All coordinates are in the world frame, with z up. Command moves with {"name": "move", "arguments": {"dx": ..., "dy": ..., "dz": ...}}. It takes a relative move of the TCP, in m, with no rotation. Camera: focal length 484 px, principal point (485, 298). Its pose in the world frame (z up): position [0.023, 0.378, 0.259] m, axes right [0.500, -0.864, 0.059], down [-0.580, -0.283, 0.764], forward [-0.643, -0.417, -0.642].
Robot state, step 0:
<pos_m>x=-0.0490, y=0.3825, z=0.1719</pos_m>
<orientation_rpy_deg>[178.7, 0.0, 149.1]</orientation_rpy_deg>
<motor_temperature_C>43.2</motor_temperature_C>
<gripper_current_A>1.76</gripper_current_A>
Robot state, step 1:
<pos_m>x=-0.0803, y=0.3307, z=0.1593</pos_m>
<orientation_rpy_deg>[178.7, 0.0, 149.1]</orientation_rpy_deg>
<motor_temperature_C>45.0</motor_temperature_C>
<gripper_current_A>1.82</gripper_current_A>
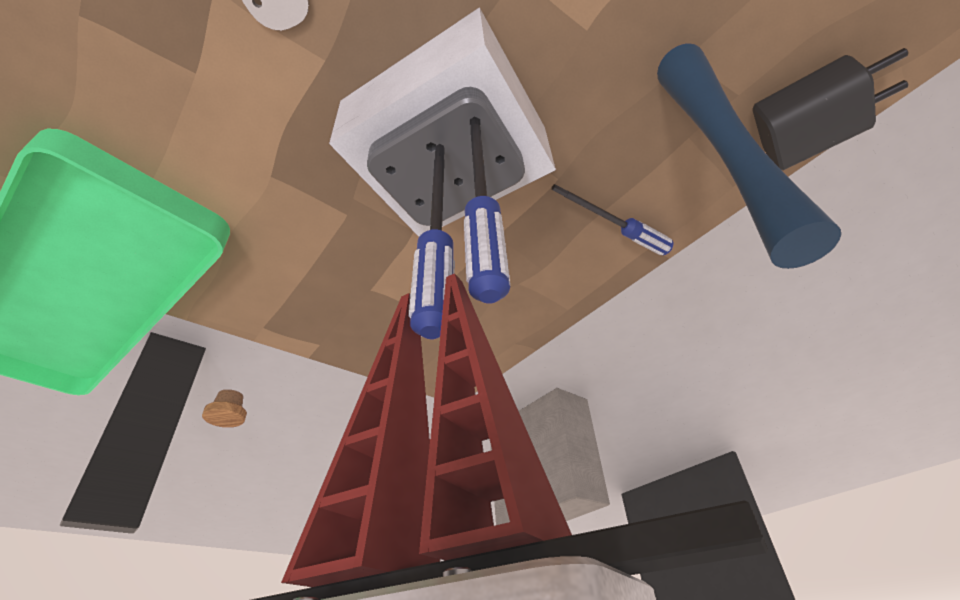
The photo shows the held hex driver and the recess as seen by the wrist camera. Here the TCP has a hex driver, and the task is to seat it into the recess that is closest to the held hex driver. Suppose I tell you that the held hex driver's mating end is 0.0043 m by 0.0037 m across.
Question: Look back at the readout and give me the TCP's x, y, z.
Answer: x=-0.0803, y=0.3307, z=0.1593
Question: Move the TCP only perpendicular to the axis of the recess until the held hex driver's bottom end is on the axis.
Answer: {"name": "move", "arguments": {"dx": -0.0033, "dy": 0.0026, "dz": 0.0000}}
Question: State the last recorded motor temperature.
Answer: 45.0 C
